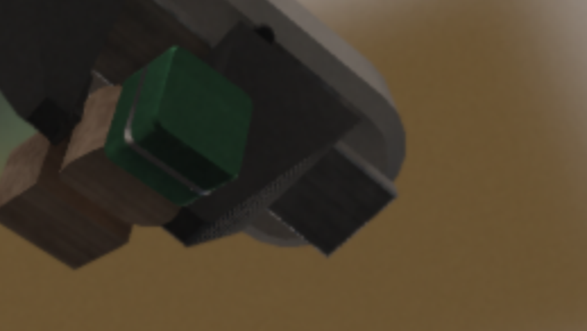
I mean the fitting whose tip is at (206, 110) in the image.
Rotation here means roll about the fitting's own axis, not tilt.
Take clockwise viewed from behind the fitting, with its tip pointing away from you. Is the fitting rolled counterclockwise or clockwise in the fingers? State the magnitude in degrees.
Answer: Clockwise, 9°
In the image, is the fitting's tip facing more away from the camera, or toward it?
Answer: Toward
